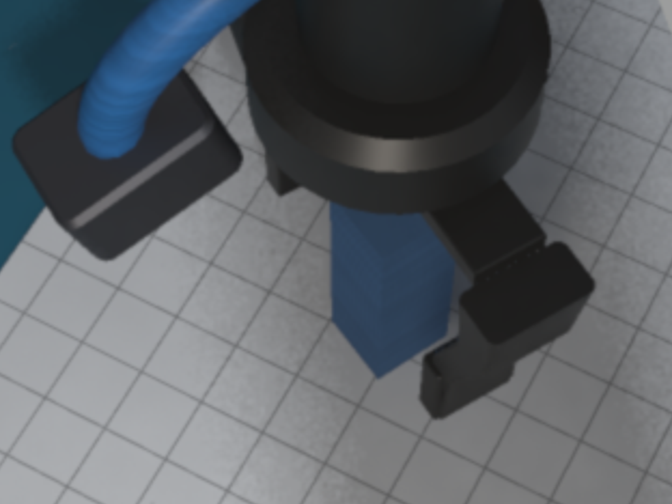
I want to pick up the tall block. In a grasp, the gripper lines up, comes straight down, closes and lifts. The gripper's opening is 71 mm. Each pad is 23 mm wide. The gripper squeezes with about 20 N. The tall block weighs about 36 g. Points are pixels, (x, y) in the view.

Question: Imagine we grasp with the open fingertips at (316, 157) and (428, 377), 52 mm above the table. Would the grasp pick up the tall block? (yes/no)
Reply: yes
